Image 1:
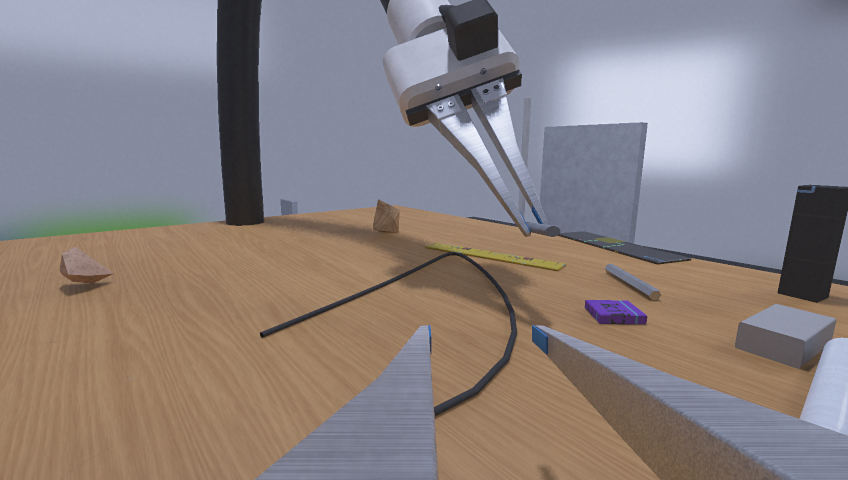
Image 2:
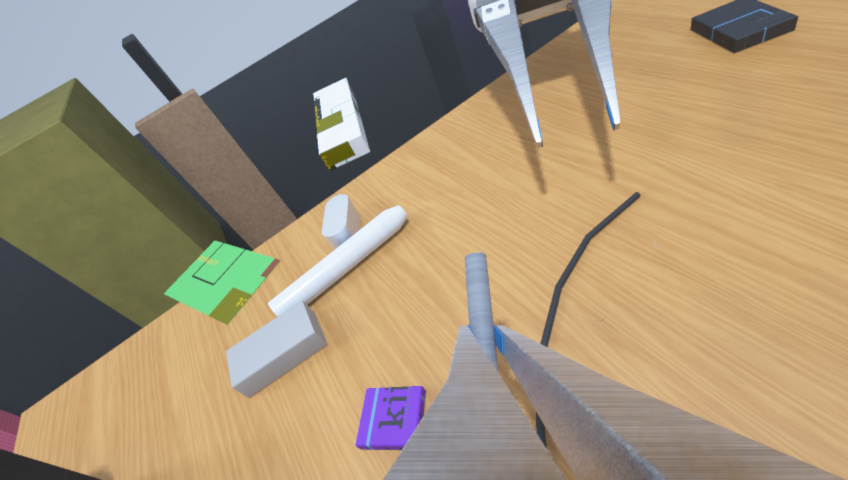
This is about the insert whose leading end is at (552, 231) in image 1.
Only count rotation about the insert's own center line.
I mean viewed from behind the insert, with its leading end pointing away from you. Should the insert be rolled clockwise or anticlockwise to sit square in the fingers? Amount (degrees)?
Clockwise, 17 degrees
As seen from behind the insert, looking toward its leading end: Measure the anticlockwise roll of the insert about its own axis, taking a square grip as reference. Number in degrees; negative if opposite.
17
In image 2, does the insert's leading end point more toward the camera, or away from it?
Away
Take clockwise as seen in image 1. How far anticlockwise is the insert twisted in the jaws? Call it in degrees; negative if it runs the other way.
-17
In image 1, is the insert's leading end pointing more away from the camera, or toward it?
Toward
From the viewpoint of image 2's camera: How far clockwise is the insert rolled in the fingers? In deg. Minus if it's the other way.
-17
